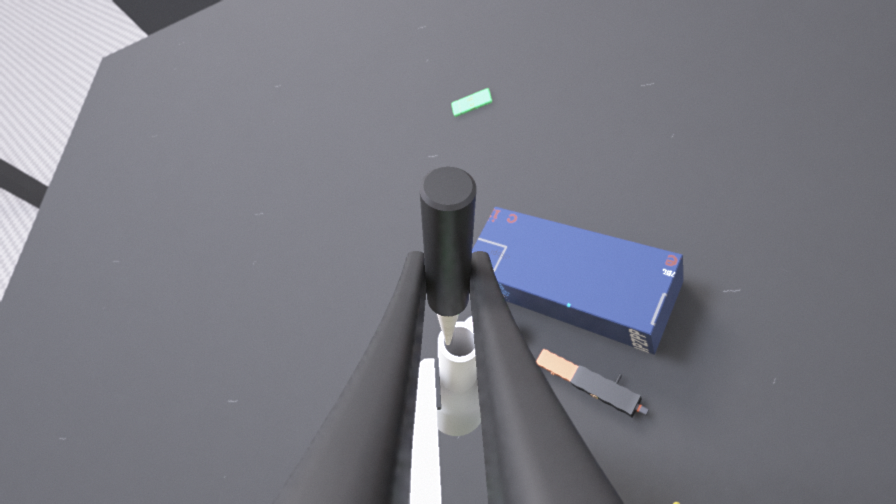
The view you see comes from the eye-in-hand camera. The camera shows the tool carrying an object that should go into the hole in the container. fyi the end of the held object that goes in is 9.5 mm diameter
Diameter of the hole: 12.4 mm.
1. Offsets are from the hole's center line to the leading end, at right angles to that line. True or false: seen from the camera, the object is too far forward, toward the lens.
True

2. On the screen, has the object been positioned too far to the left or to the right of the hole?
It has been positioned too far to the left.
